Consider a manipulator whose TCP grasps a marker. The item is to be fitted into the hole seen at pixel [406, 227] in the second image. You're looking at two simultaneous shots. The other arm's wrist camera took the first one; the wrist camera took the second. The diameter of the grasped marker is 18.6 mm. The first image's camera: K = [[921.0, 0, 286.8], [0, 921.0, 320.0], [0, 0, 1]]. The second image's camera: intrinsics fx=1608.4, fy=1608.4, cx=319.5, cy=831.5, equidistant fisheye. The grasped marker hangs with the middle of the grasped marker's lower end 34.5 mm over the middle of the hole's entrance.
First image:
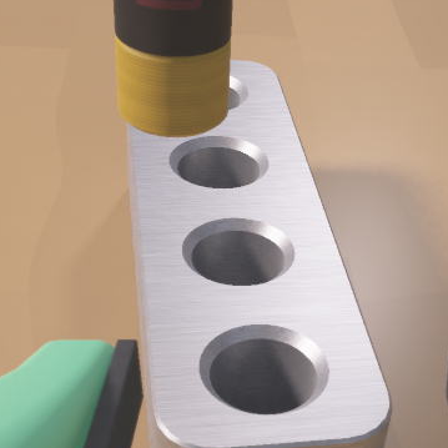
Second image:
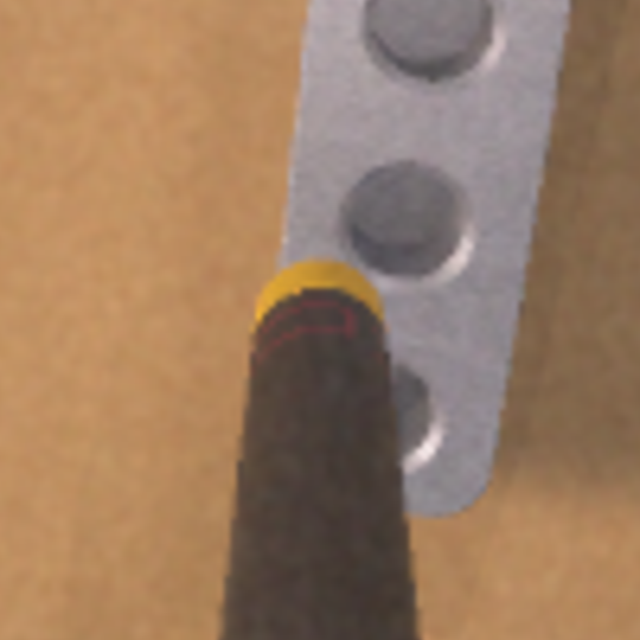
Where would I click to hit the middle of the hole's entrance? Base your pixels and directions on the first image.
[238, 250]
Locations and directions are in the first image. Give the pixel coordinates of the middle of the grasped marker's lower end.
[173, 112]
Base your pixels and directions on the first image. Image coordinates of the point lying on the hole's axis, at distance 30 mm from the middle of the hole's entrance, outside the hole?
[245, 117]
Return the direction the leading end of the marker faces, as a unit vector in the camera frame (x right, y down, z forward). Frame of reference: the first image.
[-0.08, 0.75, 0.65]
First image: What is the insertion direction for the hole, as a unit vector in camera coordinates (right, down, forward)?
[-0.08, 0.75, 0.65]
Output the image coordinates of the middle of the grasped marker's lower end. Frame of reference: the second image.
[320, 317]
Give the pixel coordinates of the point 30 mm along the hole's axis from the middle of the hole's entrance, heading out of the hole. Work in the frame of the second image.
[416, 280]
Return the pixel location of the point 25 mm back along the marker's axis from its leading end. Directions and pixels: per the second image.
[320, 376]
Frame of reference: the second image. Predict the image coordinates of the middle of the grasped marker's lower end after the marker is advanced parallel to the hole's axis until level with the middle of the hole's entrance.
[320, 253]
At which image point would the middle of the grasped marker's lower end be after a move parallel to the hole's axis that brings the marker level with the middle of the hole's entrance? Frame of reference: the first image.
[174, 271]
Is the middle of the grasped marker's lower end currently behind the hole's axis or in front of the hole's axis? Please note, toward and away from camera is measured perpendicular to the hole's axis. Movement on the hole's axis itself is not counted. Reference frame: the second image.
behind
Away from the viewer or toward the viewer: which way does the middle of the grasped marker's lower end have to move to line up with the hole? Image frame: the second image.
toward
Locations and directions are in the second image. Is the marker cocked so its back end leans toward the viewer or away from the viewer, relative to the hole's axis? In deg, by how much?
0 degrees
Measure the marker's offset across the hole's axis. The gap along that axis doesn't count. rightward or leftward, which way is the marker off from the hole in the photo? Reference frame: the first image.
leftward
